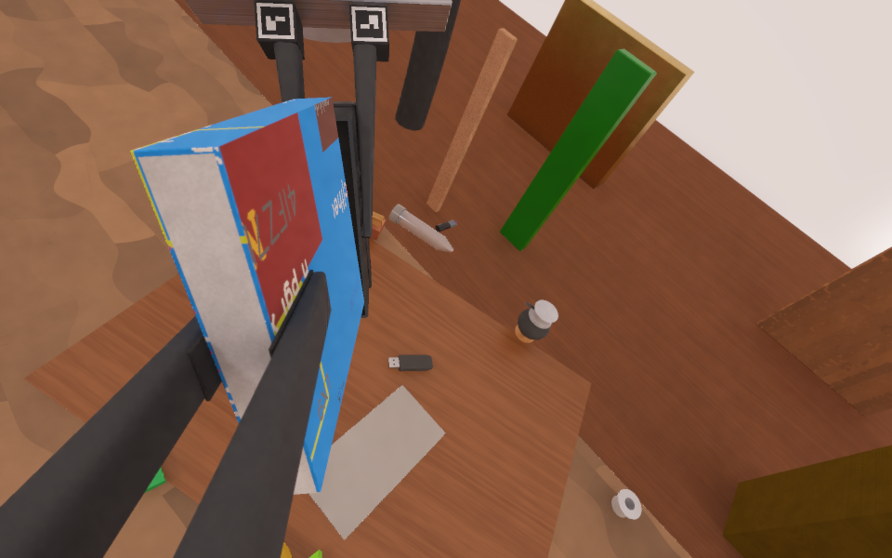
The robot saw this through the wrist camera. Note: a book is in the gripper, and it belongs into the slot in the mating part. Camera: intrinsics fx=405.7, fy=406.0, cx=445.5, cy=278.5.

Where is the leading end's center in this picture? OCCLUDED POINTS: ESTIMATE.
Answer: x=333, y=213

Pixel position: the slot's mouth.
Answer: x=336, y=231

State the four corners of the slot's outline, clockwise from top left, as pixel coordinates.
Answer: x=297, y=120, x=347, y=120, x=365, y=315, x=326, y=317

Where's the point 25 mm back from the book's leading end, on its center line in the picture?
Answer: x=320, y=235

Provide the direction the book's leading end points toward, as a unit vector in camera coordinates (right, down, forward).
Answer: [-0.06, -0.48, 0.88]

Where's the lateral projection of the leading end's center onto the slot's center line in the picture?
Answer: x=334, y=238

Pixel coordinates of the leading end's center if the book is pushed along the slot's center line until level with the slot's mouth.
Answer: x=335, y=206

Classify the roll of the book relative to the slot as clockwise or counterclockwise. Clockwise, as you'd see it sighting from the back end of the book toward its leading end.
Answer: counterclockwise

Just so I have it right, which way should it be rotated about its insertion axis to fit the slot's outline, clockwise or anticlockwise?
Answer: Clockwise

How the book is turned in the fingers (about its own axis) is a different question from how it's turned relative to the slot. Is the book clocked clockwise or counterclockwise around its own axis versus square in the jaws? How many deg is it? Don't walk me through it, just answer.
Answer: 2.1° counterclockwise

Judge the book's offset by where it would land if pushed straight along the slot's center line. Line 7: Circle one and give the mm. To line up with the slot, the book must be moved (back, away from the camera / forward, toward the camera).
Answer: Back, away from the camera, 12 mm

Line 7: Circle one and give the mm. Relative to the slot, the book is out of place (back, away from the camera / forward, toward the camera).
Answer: Forward, toward the camera, 12 mm
